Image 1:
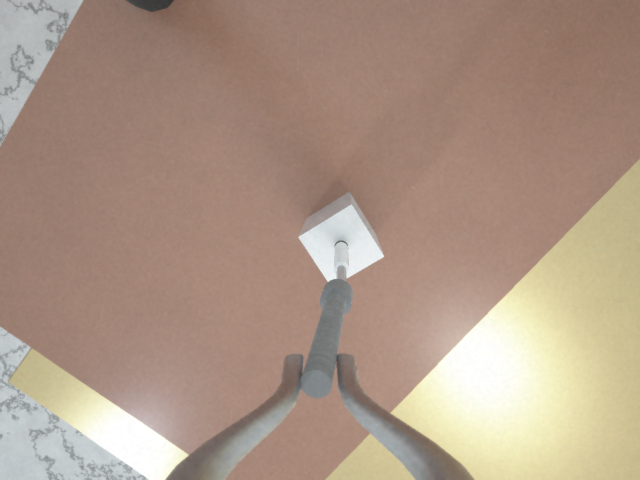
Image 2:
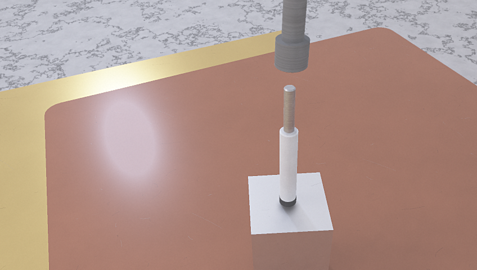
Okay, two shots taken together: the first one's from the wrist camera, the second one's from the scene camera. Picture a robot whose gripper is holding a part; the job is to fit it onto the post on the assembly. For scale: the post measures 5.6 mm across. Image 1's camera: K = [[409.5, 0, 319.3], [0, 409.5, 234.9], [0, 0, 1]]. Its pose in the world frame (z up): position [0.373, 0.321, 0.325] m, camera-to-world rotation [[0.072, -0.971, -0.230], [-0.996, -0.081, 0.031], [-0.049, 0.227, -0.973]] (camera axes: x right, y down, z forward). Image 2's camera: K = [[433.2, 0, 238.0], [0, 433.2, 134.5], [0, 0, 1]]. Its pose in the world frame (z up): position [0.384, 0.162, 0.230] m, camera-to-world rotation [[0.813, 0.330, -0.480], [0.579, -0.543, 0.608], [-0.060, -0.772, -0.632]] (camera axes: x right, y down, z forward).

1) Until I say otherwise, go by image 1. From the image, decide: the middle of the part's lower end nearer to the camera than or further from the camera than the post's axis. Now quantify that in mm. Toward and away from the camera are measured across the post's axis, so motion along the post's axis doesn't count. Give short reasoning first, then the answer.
Image 1: leading end at (337, 292), post at (341, 284)
Image 2: leading end at (291, 65), post at (289, 87)
Let g be the gap along the axis, d the offset away from image 1's camera, and s the offset to the right in image 1
s ≈ -1.9 mm
In image 1 it looks 4.1 mm out along the axis: 0.34 g + 0.94 d + 0.01 s = 4.1
In image 2 it looks 10.2 mm out along the axis: 0.84 g + 0.23 d - 0.5 s = 10.2
Solving: g = 10.9 mm, d = 0.4 mm
Answer: 0.4 mm further
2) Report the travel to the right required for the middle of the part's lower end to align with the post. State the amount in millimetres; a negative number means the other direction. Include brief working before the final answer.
Leading end at (337, 292), post at (341, 284)
Gap along the axis ≈ 11.0 mm
Pushed straight on, it lands at (338, 285)
Its miss has a component of 3.5 px to the left
Scale that way ≈ 1.87 px/mm
Offset = 3.5 / 1.87 = 1.9 mm
Answer: 1.9
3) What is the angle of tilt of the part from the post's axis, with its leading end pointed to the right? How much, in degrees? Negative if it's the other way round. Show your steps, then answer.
Leading end at (337, 292)
50 mm back along its center line: (327, 338)
If it were straight, that would be at (337, 339)
The difference has a component of 10.1 px to the left
At about 2.55 px/mm, that's 10.1 / 2.55 = 4.0 mm
Its rear end leans asin(4.0 / 50) = 5° that way, so its leading end points to the right
Answer: 5
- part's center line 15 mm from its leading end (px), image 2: (292, 34)
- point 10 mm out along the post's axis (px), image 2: (290, 69)
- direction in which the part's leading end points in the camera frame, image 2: [0.01, 0.81, 0.58]
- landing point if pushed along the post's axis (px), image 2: (290, 85)
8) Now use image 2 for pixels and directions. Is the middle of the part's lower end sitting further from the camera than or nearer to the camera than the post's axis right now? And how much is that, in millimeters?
1.9 mm further
